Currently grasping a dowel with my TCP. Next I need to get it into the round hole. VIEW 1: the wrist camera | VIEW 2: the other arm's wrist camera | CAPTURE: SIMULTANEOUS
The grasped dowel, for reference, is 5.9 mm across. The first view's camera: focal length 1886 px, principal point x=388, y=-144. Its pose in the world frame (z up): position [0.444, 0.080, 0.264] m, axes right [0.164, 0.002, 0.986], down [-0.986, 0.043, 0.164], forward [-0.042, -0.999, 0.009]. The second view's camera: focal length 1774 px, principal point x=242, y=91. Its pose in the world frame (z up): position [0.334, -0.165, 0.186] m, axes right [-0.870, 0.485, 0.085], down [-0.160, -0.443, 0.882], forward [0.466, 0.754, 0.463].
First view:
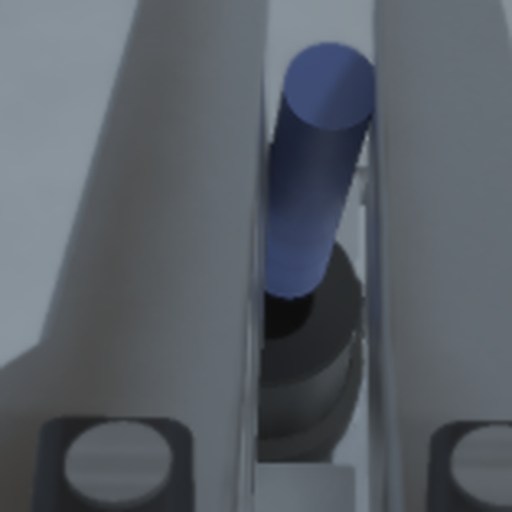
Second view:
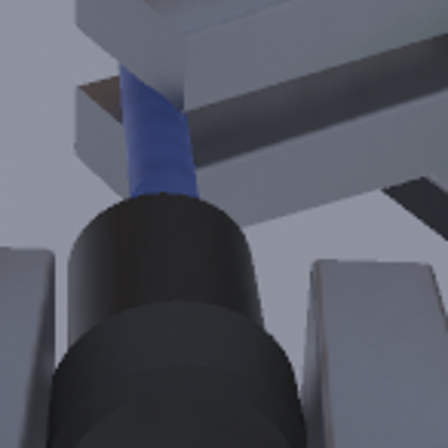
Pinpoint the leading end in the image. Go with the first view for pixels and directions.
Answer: x=288, y=259

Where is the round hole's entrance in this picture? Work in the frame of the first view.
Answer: x=270, y=296

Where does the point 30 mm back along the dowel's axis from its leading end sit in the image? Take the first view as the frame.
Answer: x=329, y=91

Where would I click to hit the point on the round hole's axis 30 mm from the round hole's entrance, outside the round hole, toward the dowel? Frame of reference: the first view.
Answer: x=282, y=148

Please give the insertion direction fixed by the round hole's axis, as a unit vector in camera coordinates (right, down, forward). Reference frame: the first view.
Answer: [-0.08, 0.53, 0.85]

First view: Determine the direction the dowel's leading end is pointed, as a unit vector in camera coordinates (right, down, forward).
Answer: [-0.13, 0.52, 0.84]

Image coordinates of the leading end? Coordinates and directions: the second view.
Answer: x=164, y=203

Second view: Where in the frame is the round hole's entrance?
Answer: x=160, y=268

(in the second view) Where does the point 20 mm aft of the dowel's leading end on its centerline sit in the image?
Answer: x=152, y=101

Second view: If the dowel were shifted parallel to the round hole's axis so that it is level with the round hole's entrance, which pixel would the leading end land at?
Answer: x=173, y=279

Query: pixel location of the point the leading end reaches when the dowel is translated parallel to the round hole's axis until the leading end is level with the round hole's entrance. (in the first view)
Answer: x=282, y=309

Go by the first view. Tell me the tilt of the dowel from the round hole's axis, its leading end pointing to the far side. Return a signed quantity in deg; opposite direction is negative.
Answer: 0

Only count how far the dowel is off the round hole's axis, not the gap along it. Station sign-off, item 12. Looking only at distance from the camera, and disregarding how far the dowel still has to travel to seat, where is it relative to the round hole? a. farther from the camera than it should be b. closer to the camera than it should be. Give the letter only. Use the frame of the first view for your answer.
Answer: b

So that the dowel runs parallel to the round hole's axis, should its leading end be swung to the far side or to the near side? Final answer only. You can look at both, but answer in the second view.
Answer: Far side

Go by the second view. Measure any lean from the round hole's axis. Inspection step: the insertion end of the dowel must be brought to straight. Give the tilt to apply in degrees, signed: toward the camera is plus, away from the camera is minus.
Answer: -3°
